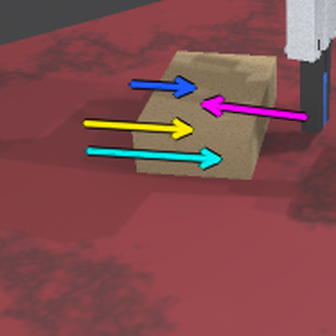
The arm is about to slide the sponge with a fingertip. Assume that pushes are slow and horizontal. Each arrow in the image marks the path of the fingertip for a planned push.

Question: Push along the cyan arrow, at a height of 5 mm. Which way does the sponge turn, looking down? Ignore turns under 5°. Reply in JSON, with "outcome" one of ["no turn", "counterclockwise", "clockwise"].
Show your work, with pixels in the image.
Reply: The push goes from (89, 150) to (217, 159).
In the image, it goes mostly right.
The center of mass is at (211, 110). Projected to the push's height, it's at (212, 123).
The push's line passes below the center of mass.
Pushing right, below the center of mass, turns it counterclockwise.
Answer: {"outcome": "counterclockwise"}
